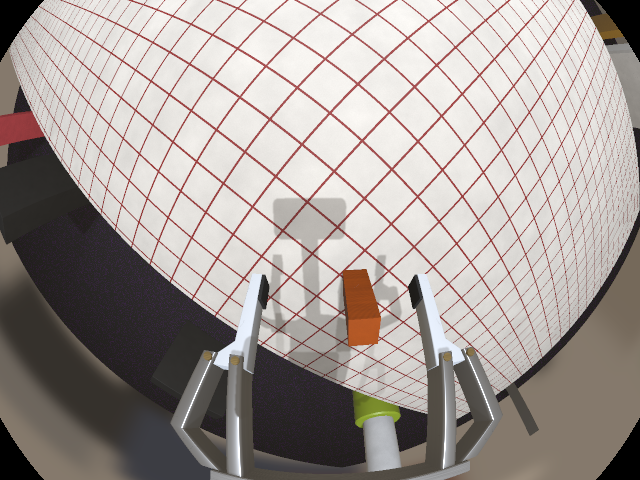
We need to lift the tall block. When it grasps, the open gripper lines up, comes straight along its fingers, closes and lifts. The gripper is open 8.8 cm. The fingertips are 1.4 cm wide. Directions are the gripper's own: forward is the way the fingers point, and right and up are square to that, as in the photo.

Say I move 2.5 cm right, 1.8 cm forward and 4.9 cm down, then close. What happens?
It's held firmly, and lifts cleanly.

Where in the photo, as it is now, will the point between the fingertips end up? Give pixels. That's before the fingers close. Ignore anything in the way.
(366, 293)

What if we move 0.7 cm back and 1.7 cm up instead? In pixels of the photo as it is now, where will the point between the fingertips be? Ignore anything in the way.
(343, 275)

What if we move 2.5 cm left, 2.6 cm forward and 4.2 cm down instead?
(305, 281)

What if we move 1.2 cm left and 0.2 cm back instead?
(320, 284)

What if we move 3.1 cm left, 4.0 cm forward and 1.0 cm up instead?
(293, 222)

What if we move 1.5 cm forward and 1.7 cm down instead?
(338, 276)

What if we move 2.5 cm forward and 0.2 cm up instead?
(339, 248)

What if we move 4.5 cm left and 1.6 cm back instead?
(262, 304)

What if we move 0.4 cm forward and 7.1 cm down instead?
(335, 320)
